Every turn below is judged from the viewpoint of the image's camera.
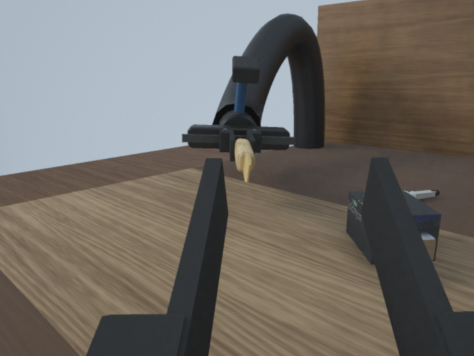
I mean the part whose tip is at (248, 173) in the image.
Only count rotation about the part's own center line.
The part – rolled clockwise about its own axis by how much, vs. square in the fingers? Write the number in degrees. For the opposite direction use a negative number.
6
